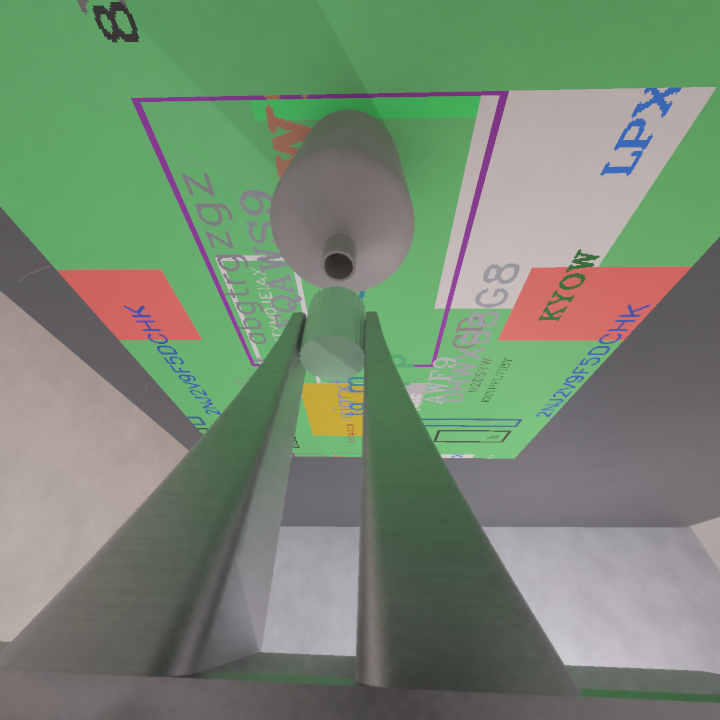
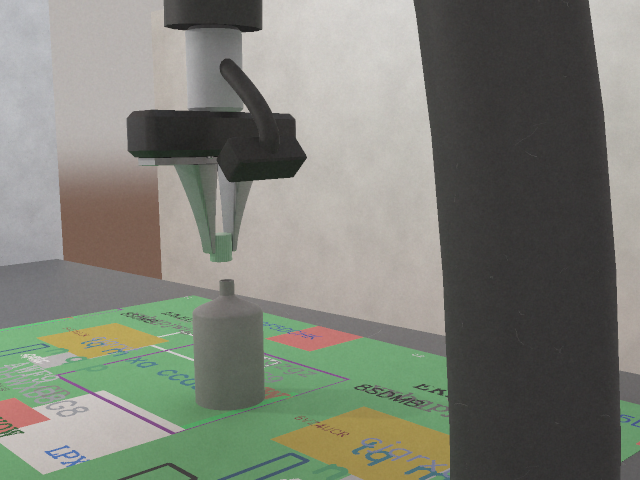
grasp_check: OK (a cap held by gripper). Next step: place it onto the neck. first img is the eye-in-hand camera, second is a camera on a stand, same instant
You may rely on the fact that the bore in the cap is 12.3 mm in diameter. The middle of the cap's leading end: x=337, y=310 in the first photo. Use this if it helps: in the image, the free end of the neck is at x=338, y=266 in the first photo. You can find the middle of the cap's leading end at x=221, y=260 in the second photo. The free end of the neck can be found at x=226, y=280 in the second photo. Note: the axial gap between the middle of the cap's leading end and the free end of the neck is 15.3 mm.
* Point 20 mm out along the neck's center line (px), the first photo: x=333, y=304
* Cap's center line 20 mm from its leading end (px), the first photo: x=333, y=357
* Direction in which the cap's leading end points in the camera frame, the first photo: [0.00, -0.74, 0.68]
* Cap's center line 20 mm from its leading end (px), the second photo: x=220, y=235
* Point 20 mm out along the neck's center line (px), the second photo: x=225, y=255
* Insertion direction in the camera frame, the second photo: [0.02, 0.99, 0.13]
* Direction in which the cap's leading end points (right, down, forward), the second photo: [0.02, 0.99, 0.15]
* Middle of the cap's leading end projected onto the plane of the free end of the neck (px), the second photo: x=221, y=279
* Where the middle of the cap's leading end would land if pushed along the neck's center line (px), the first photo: x=340, y=282

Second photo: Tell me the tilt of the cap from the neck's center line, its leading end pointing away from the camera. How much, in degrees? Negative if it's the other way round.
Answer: 1

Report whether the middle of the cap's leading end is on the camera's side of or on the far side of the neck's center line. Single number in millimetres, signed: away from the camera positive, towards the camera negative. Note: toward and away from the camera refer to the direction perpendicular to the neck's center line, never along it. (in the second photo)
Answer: 4.6

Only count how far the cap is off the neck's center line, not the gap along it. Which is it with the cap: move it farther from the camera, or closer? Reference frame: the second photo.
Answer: Move it closer to the camera, 4.6 mm.
